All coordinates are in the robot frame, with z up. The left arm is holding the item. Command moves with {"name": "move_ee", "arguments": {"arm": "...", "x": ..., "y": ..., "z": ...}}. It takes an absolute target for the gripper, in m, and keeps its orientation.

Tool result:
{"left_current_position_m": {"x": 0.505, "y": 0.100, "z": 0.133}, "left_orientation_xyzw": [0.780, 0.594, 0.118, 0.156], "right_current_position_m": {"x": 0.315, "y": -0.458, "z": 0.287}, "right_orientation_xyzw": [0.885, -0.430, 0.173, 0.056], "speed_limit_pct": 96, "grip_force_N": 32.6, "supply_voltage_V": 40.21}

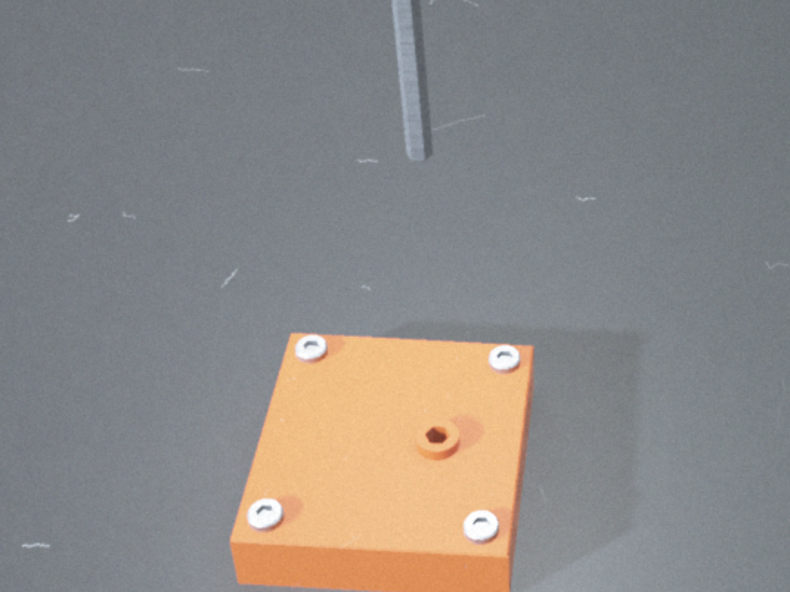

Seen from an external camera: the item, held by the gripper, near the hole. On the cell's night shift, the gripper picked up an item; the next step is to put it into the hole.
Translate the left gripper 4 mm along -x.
{"name": "move_ee", "arguments": {"arm": "left", "x": 0.501, "y": 0.100, "z": 0.133}}
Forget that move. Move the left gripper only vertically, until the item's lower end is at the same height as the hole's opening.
{"name": "move_ee", "arguments": {"arm": "left", "x": 0.505, "y": 0.100, "z": 0.064}}
